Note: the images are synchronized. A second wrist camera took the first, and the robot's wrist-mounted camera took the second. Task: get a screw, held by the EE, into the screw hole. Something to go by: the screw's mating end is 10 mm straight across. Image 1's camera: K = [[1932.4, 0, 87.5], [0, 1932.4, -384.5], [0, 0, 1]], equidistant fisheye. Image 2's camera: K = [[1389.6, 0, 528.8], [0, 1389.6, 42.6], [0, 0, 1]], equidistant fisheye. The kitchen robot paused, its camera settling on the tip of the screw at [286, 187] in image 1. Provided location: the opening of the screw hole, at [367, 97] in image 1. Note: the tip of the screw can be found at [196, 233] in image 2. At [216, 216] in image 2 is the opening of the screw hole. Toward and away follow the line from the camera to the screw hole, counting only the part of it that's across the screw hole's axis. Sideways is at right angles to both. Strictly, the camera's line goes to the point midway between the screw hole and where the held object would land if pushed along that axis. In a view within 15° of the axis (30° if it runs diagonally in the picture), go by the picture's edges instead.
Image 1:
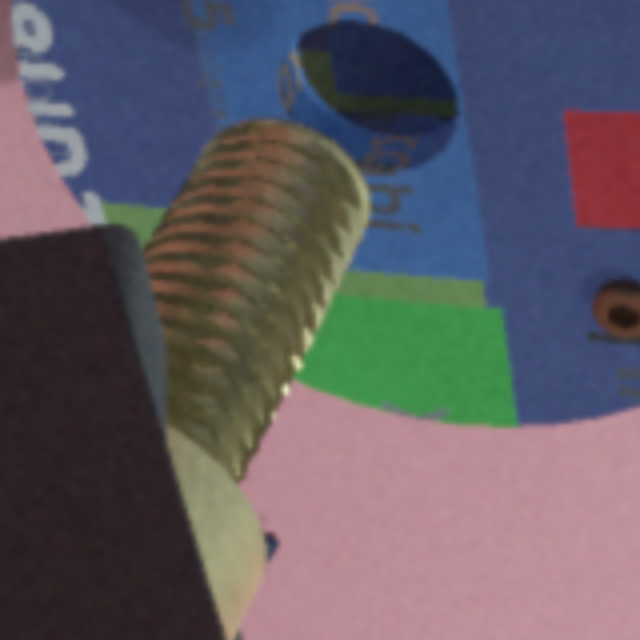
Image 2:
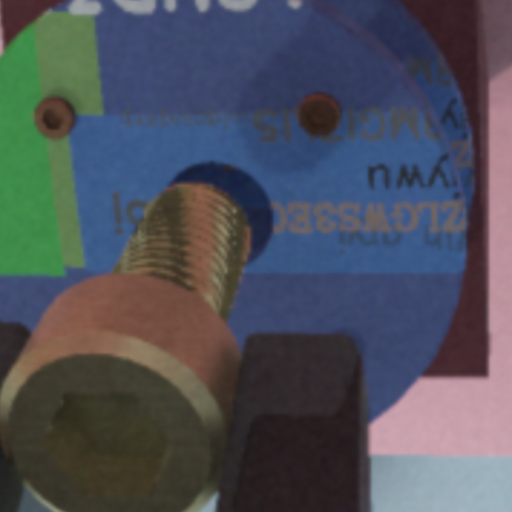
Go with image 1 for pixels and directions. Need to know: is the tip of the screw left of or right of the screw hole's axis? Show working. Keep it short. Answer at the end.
Tip at [286, 187], screw hole at [367, 97]
Gap along the axis ≈ 8.6 mm
Pushed straight in, it lands at [336, 93]
Its miss has a component of 29.7 px left
Scale that way ≈ 17.45 px/mm
Offset = 29.7 / 17.45 = 1.7 mm
So: Left
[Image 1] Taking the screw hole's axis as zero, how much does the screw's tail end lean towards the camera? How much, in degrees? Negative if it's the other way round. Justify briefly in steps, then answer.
Tip at [286, 187]
10 mm back along its center line: [221, 304]
If it were straight, that would be at [219, 311]
The difference has a component of 7.2 px towards the camera
At about 12.89 px/mm, that's 7.2 / 12.89 = 0.6 mm
Its tail end leans asin(0.6 / 10) = 3° that way, so its tip points away from the camera
So: 3
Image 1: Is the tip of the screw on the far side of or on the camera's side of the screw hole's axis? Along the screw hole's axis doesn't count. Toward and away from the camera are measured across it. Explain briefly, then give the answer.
Image 1: tip at [286, 187], screw hole at [367, 97]
Image 2: tip at [196, 233], screw hole at [216, 216]
Let g be the gap along the axis, d the offset away from image 1's camera, and s the offset to the right in image 1
s ≈ -1.7 mm
In image 1 it looks 6.3 mm out along the axis: 0.67 g + 0.74 d + 0.01 s = 6.3
In image 2 it looks -0.8 mm across the axis (right is positive): -1.0 d + 0.05 s = -0.8
Solving: g = 8.6 mm, d = 0.7 mm
So: Far side
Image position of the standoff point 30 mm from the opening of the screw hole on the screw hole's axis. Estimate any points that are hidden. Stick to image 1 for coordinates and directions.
[166, 482]
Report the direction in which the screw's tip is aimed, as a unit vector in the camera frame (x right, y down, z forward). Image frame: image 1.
[0.40, -0.35, 0.84]
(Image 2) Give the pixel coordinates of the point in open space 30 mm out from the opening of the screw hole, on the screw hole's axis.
[132, 364]
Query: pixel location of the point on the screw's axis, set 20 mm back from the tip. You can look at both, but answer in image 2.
[151, 339]
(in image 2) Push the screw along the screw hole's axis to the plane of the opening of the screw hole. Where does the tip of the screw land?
[217, 198]
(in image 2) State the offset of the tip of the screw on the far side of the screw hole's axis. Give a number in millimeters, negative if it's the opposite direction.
-1.7
